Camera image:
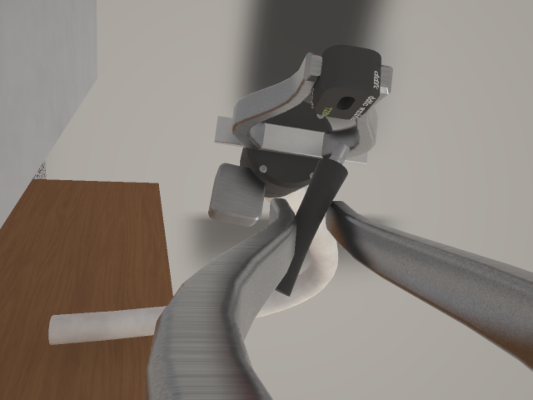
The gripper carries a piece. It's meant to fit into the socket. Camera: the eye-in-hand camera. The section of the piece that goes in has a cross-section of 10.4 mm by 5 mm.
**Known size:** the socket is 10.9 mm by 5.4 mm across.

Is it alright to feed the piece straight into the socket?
Not yet. Tilt the piece's tail end 20° right and 4° away from the camera, pivoting on its tip. Roll it 8° clockwise, as seen from its tail end. Move the piece 4.7 mm away from the camera. Then push it straight in.

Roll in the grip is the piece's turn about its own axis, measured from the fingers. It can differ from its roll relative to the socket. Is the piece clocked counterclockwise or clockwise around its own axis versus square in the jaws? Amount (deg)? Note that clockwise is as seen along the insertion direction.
8° counterclockwise

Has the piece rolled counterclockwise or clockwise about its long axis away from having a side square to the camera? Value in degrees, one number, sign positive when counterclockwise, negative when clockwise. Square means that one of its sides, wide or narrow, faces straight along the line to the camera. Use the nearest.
+1

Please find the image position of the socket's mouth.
[345, 103]

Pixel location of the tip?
[342, 149]

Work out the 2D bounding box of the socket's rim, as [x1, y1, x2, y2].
[336, 96, 355, 109]

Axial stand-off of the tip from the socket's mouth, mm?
20.4 mm

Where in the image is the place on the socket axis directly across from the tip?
[341, 154]

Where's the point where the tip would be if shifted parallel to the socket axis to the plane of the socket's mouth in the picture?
[345, 97]
